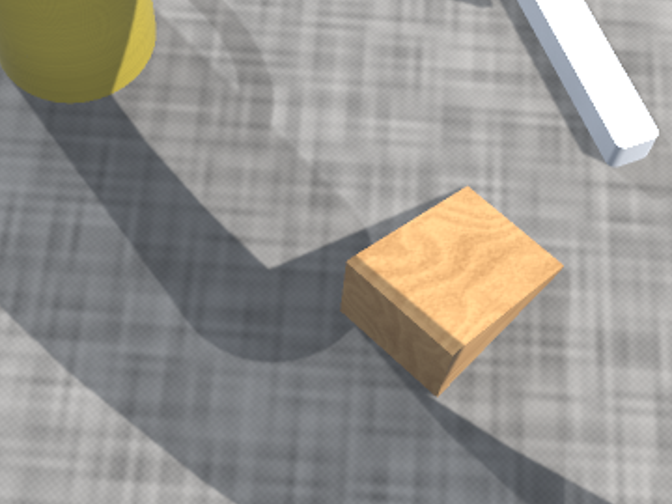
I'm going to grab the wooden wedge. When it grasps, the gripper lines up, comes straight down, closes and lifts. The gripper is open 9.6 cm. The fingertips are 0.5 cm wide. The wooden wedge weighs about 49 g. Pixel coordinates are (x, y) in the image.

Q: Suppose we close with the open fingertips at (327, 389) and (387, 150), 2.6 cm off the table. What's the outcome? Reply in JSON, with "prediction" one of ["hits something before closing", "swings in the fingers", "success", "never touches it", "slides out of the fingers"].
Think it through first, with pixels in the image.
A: Way in: clear.
The fingers overlap it by 1.7 cm from their tips.
They meet a corner or a slope.
That's too steep for friction to hold.
Answer: {"prediction": "slides out of the fingers"}
